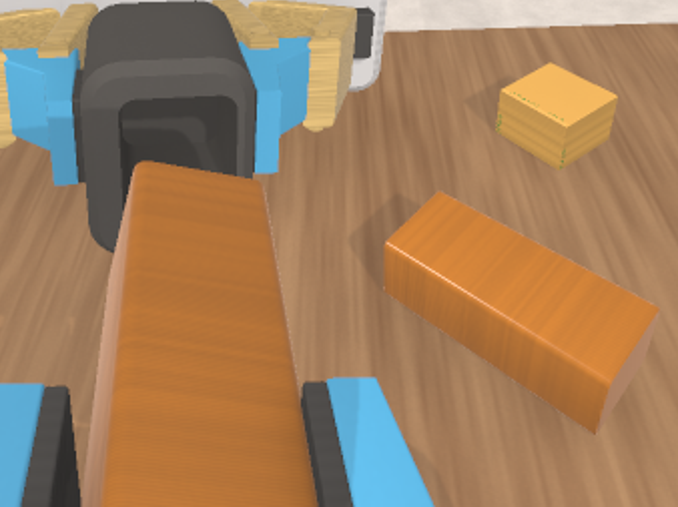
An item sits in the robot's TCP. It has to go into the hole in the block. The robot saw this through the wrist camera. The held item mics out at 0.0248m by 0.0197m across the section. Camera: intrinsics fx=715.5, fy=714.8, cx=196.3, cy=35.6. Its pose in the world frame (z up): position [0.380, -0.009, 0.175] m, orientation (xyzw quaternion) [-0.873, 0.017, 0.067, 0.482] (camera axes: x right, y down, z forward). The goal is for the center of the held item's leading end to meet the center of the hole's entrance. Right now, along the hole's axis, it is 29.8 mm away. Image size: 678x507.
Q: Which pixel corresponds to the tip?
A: [184, 234]
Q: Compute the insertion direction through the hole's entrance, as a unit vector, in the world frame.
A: [-0.15, 0.98, -0.15]
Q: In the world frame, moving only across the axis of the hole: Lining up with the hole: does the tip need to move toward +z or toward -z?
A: -z
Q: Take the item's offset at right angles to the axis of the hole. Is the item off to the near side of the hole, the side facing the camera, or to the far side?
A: near
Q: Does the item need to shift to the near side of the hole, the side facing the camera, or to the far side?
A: far
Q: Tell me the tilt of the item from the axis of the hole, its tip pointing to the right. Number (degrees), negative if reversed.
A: 4.7
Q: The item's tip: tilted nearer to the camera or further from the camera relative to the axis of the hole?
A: nearer
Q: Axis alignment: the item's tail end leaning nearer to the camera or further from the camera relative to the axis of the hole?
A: further
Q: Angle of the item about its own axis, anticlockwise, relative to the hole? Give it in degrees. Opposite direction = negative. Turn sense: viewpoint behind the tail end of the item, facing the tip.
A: -12.8
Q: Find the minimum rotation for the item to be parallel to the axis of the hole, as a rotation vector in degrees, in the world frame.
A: [-2, 0, 5]
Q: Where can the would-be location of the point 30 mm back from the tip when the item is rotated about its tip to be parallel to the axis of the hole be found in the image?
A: [206, 401]
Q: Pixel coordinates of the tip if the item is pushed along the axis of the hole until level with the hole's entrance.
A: [171, 135]
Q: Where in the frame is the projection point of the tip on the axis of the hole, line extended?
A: [193, 263]
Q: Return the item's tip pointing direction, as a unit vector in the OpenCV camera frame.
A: [-0.02, -0.42, 0.91]
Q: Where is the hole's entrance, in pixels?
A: [179, 160]
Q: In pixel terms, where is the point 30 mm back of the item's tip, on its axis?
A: [185, 410]
